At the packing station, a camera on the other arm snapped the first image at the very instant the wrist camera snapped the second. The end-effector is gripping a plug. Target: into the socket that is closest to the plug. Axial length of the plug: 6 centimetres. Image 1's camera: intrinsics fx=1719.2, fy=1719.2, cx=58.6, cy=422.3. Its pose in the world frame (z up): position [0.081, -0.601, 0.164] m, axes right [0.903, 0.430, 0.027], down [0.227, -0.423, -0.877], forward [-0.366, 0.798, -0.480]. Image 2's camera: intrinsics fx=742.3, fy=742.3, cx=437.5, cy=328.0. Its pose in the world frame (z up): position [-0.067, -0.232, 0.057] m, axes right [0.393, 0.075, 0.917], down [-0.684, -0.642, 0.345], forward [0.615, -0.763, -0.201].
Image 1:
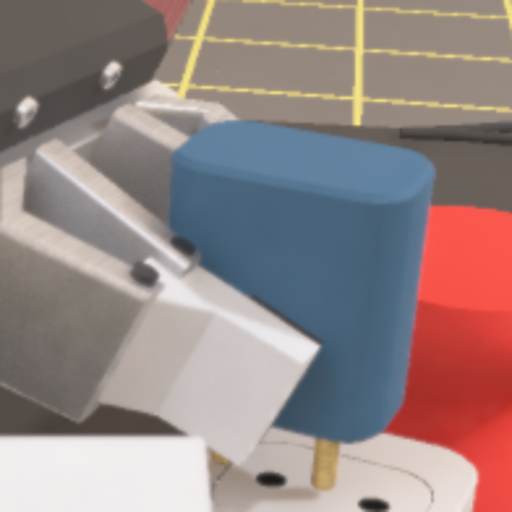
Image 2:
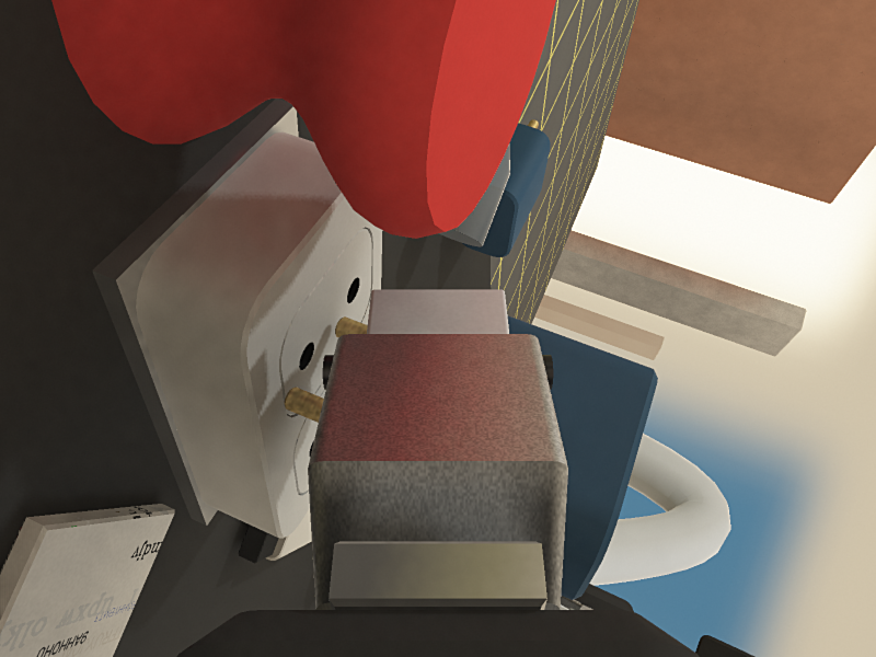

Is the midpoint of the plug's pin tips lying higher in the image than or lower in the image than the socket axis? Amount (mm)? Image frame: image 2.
lower, 8.0 mm
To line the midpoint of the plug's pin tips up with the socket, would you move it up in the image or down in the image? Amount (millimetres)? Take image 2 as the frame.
up, 8.0 mm
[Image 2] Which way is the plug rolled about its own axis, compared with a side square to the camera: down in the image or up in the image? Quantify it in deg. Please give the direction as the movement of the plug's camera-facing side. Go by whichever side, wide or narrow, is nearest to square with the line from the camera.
up, 34 degrees
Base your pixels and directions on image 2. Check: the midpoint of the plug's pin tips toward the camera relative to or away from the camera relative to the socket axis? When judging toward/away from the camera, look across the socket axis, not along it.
toward
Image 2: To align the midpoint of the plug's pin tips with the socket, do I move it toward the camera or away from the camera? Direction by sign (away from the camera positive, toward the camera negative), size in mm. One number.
5.0
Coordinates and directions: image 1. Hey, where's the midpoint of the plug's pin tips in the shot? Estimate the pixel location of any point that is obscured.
[271, 472]
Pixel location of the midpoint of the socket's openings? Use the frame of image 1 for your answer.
[322, 492]
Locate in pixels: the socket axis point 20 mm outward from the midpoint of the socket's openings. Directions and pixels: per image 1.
[333, 392]
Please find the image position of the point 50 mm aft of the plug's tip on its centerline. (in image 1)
[298, 210]
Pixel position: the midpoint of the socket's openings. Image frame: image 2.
[331, 321]
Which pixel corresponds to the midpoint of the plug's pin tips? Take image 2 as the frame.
[315, 360]
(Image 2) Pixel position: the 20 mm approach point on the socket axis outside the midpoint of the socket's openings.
[424, 357]
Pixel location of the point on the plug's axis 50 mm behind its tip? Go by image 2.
[567, 461]
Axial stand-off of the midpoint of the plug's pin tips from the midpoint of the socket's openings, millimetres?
1.6 mm
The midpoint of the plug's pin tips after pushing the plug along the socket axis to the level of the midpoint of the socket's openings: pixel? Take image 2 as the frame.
[307, 357]
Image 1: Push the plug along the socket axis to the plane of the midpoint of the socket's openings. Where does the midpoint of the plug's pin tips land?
[271, 480]
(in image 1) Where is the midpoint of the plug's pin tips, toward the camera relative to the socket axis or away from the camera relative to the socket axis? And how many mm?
away, 2.1 mm
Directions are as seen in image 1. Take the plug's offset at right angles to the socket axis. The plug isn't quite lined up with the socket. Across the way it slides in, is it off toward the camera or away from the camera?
away
